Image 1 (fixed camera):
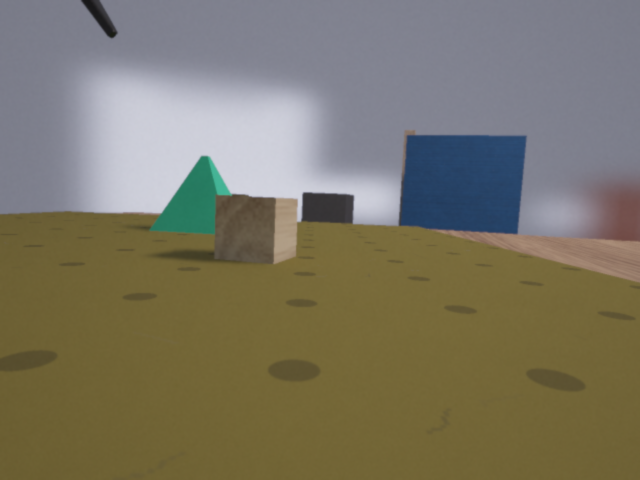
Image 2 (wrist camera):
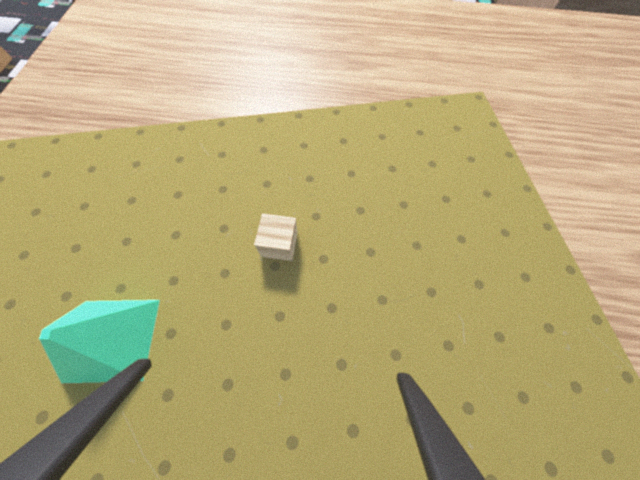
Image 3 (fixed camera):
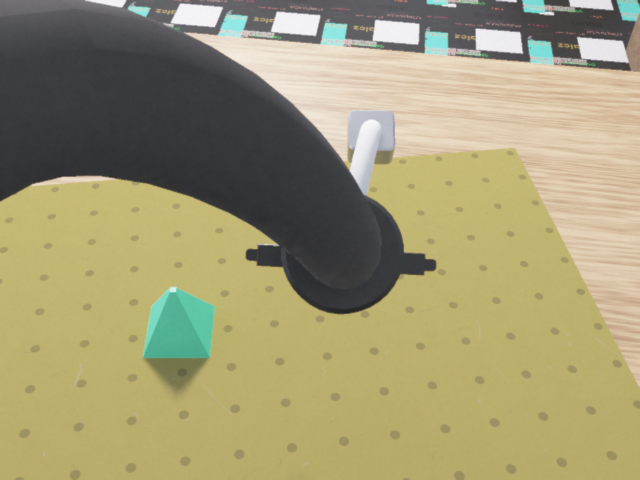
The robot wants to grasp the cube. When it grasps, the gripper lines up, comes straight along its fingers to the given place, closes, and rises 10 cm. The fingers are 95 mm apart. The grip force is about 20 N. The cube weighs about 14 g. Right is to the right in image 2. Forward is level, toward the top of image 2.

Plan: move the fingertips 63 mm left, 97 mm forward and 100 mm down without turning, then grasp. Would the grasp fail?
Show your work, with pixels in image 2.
Open fingertips: (169, 236) and (279, 242)
Their height above the table: 13 mm
Way in: a finger hits the cube at (280, 248).
Answer: Yes
